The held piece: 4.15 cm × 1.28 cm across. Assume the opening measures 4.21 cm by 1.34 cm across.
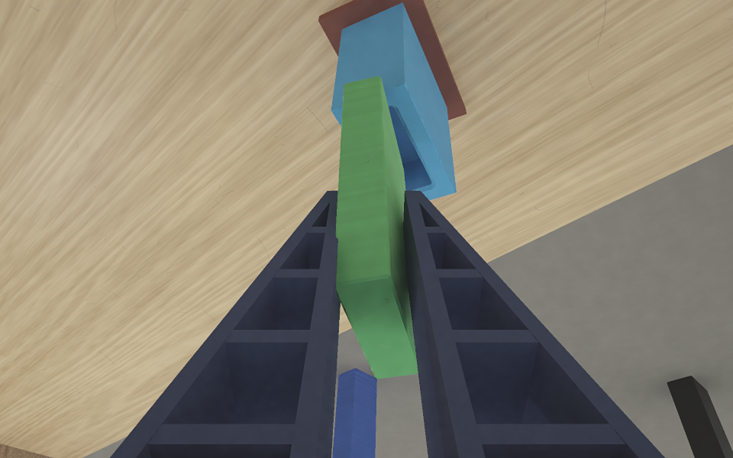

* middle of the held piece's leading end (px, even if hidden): [375, 130]
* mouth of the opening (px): [398, 155]
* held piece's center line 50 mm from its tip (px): [378, 229]
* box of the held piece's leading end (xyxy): [344, 76, 402, 176]
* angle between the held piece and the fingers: 17 deg
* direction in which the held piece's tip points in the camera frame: [0.00, -0.70, 0.71]
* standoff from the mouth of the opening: 6.6 mm
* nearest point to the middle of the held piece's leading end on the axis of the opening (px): [398, 166]
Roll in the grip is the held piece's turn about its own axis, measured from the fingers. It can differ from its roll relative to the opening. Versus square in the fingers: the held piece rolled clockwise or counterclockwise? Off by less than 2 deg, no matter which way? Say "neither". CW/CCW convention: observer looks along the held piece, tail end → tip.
counterclockwise
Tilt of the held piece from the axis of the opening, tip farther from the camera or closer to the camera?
farther
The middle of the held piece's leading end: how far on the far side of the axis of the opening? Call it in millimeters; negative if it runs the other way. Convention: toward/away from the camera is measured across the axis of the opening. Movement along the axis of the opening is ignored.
-16.8
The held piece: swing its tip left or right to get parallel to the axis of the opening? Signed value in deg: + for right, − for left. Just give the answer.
+2
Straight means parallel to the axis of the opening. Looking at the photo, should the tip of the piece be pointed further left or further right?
It should be pointed further right.
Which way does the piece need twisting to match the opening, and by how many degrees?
Counterclockwise, 11°
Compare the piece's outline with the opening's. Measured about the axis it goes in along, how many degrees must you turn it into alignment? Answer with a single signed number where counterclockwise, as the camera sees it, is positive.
+11 degrees
